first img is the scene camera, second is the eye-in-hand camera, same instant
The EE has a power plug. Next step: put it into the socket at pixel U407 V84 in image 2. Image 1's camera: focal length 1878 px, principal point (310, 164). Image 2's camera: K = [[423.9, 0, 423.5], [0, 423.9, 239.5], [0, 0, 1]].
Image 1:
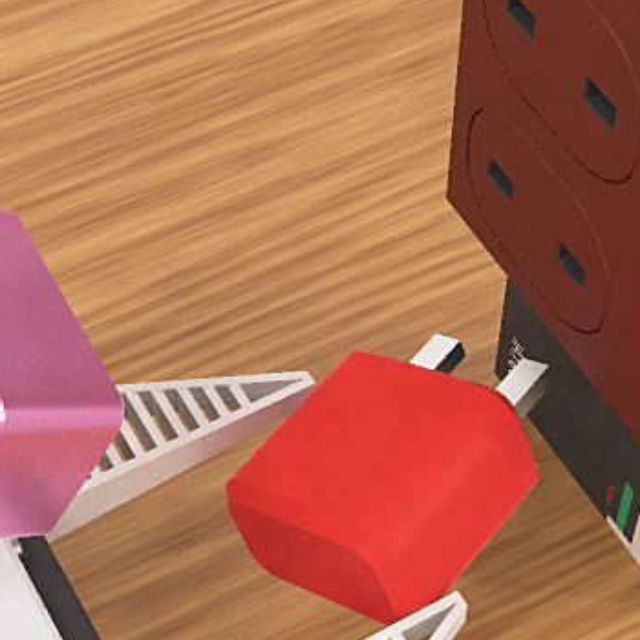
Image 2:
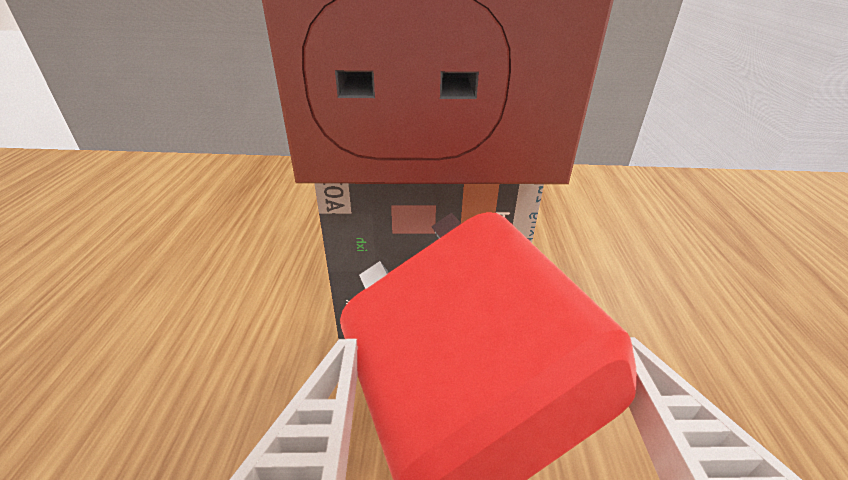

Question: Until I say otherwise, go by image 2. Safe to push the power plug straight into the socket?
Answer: Not yet. Swing the power plug's rear end 21° to the left, pivoting on its tip. Twist it 27° clockwise, as seen from its rear end. Move the power plug 1 mm to the left and 40 mm toward the viewer. Then guide it straight in.

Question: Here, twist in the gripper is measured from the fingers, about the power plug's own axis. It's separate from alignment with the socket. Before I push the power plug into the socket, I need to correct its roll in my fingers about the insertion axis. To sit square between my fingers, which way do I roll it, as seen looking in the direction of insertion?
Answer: Clockwise

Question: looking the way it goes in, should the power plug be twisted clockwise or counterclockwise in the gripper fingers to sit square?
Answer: clockwise

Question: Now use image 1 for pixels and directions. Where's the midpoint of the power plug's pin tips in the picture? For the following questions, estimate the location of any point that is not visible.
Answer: (495, 355)

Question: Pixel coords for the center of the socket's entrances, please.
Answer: (534, 221)

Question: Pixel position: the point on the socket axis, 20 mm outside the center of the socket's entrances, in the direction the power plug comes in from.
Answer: (439, 268)

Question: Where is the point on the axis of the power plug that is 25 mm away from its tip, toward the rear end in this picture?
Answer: (417, 442)

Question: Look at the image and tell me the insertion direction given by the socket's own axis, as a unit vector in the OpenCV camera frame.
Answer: [0.86, -0.39, 0.31]

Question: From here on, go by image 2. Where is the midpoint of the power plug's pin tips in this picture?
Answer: (408, 247)

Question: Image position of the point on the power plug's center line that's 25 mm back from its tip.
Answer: (449, 311)

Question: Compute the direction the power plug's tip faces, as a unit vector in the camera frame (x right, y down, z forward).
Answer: [-0.38, -0.53, 0.76]

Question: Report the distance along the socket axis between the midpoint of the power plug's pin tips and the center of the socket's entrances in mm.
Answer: 5 mm

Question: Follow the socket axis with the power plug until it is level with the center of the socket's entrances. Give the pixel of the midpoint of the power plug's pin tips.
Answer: (408, 236)

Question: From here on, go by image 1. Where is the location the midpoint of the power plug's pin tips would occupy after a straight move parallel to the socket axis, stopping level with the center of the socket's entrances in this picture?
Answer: (516, 344)

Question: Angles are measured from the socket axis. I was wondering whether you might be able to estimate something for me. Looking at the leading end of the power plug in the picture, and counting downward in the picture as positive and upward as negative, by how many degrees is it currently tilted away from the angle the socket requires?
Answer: -18°

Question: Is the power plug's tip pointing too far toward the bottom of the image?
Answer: No
